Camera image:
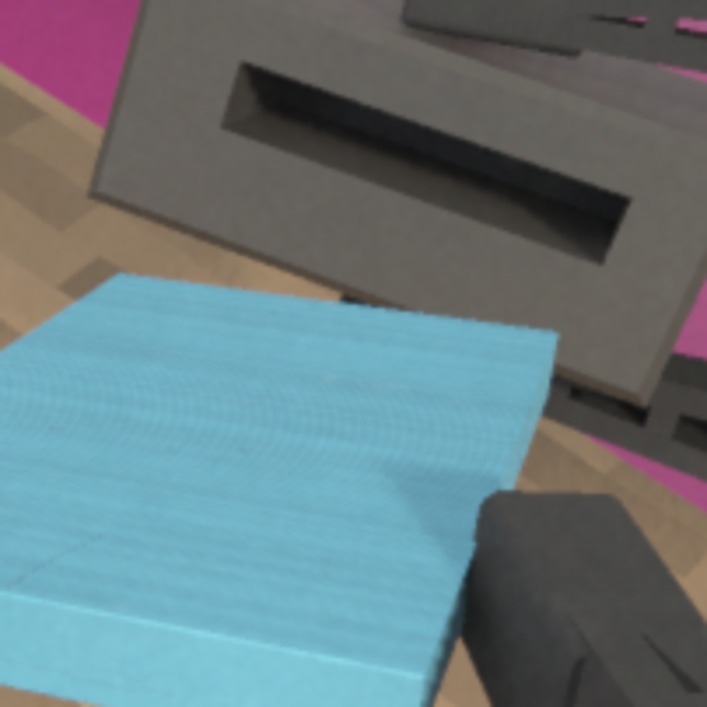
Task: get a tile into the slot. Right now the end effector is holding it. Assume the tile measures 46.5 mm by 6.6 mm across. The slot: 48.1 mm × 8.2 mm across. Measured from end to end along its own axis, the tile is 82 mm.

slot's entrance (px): [419, 162]
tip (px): [327, 332]
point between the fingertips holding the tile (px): [106, 555]
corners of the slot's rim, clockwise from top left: [240, 59], [632, 198], [602, 266], [219, 128]
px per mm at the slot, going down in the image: 8.9
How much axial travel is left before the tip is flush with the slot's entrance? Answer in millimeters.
Hard to tell from nearly end-on: about 27 to 48 mm. A side view would help.
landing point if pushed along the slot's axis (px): [377, 278]
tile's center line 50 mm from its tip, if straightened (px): [197, 469]
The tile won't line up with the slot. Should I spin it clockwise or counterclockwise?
Spin it 13° clockwise.
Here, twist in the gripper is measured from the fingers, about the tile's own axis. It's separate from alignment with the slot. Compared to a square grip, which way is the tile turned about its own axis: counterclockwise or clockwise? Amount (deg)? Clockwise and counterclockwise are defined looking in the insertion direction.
0°
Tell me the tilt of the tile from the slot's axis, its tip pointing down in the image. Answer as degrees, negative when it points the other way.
-1
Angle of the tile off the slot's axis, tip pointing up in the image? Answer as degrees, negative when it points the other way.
1
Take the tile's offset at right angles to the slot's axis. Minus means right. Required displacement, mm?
-3.8 mm
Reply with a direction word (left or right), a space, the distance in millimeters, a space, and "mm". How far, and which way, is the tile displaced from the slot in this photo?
left 3.8 mm
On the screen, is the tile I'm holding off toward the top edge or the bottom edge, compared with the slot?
bottom
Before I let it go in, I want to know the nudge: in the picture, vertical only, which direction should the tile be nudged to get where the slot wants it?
Up
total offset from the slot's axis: 14.4 mm
